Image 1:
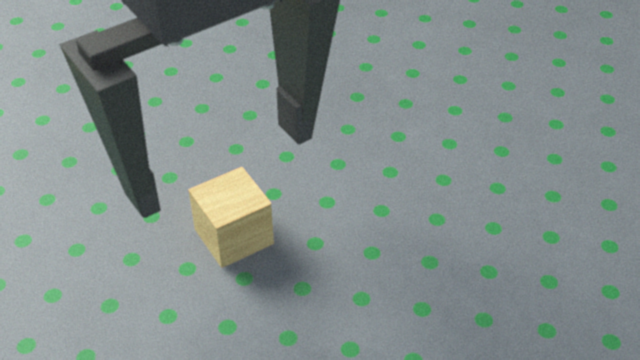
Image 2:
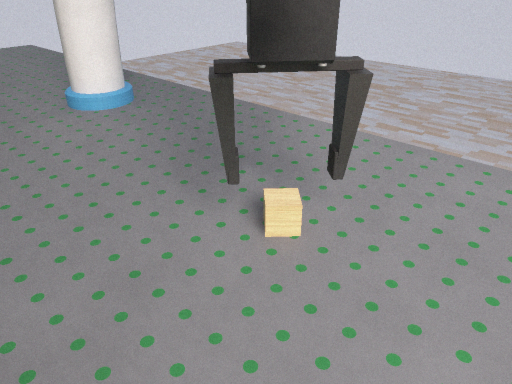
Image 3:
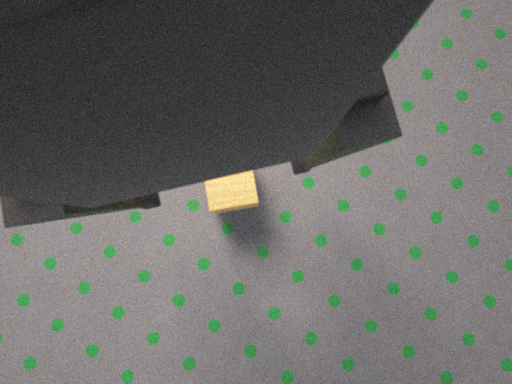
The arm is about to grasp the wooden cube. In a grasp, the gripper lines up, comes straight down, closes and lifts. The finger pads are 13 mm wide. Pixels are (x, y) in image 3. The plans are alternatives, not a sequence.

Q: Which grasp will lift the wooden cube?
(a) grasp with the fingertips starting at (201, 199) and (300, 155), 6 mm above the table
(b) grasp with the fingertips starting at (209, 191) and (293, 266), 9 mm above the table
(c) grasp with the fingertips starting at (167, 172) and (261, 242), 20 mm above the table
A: (a)
